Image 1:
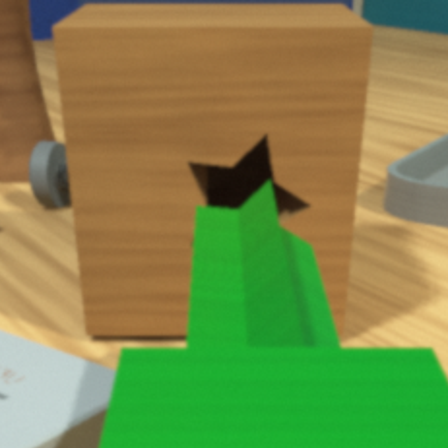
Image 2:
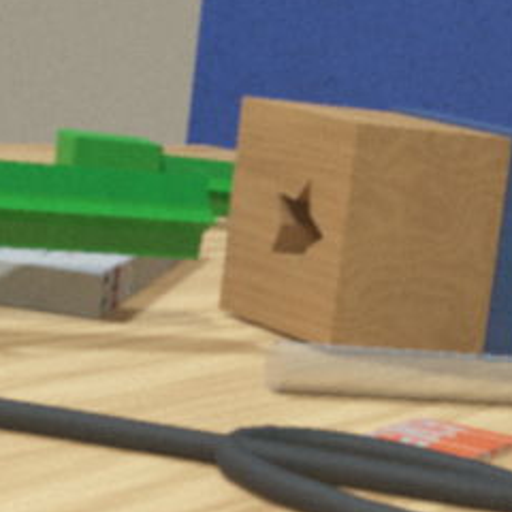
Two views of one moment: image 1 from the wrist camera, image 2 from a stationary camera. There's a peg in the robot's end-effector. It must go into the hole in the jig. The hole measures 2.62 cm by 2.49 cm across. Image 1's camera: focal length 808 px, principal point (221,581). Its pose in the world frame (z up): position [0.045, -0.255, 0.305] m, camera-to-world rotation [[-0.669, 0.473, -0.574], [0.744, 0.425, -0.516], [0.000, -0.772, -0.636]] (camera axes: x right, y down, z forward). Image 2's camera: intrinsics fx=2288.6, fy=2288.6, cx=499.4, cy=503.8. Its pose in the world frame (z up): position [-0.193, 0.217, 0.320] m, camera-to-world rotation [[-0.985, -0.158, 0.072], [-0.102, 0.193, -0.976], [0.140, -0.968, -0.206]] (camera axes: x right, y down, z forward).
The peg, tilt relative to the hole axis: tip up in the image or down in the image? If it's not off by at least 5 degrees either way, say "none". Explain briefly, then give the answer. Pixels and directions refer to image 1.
Tip at (248,245)
50 mm back along its center line: (260,371)
If it were straight, that would be at (259,371)
The difference has a component of 0.1 px up in the image
At about 7.5 px/mm, that's 0.1 / 7.5 = 0.0 mm
Its rear end leans asin(0.0 / 50) = 0° that way
Final answer: none
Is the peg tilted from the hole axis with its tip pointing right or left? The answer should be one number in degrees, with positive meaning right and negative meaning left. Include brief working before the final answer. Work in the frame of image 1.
Tip at (248,245)
50 mm back along its center line: (260,371)
If it were straight, that would be at (259,371)
The difference has a component of 1.1 px right
At about 7.99 px/mm, that's 1.1 / 7.99 = 0.1 mm
Its rear end leans asin(0.1 / 50) = 0° that way
Final answer: 0
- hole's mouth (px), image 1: (243,206)
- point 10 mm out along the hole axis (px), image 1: (244,220)
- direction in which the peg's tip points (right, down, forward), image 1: [0.00, -0.64, 0.77]
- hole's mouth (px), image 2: (296,228)
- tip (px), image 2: (196,216)
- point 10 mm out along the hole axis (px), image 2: (262,226)
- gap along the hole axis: 29.5 mm
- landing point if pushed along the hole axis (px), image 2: (296,223)
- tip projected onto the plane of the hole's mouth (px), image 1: (244,199)
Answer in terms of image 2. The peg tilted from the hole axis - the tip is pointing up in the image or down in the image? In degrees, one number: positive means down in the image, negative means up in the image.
0
